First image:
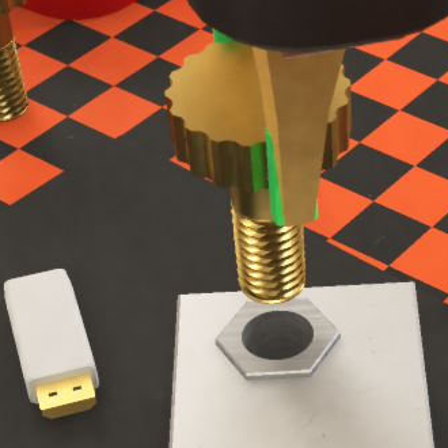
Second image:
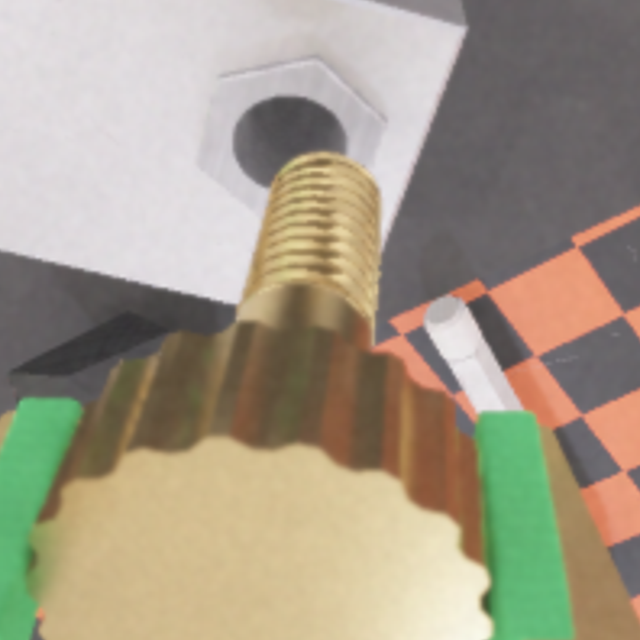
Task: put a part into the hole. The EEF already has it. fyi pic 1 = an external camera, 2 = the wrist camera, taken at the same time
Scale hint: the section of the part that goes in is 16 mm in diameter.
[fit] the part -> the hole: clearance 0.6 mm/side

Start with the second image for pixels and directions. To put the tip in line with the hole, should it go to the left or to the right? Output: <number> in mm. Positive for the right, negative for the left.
-6.1
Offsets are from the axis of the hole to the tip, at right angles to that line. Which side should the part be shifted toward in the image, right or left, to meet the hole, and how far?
Left, 6.1 mm
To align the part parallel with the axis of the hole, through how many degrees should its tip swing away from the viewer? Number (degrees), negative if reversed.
1
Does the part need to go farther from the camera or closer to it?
Closer to the camera, by 0.6 mm.
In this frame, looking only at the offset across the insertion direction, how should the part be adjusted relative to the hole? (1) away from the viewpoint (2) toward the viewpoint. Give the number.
2
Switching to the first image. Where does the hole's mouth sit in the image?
[277, 334]
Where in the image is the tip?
[272, 282]
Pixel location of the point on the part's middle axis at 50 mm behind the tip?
[260, 111]
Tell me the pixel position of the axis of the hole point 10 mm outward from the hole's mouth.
[274, 303]
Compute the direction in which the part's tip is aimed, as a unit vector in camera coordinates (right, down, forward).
[-0.01, 0.69, 0.72]
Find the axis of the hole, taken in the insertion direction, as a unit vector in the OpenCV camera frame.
[0.01, 0.72, 0.69]
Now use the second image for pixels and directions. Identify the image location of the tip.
[326, 197]
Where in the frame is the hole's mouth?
[290, 145]
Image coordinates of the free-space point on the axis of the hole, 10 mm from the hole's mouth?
[283, 184]
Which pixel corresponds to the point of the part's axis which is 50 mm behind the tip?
[268, 537]
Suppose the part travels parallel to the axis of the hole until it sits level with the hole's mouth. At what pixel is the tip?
[330, 153]
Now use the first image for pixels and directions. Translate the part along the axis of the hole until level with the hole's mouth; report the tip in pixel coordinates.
[275, 317]
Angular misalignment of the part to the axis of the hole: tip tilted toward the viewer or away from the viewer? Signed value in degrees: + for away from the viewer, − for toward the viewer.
3
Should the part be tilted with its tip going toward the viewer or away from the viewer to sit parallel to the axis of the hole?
Toward
